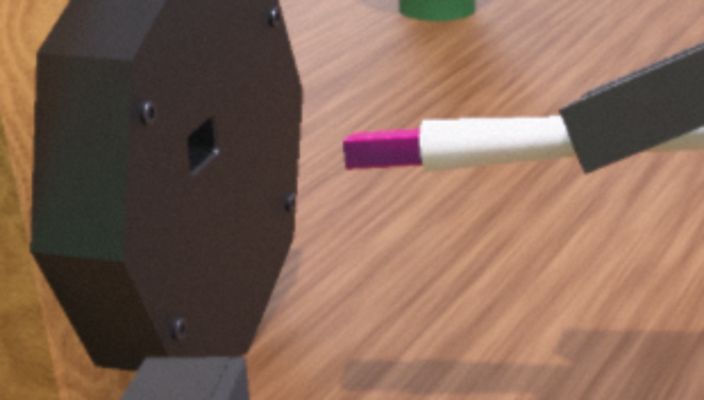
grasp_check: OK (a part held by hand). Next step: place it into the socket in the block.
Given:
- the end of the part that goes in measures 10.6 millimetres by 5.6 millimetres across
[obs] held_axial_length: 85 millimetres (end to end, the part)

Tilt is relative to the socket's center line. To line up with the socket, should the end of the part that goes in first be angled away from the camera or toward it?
away
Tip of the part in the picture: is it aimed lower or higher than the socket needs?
lower
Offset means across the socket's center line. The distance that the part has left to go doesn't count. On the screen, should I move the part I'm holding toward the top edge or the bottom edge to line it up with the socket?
bottom
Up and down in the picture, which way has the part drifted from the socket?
Up
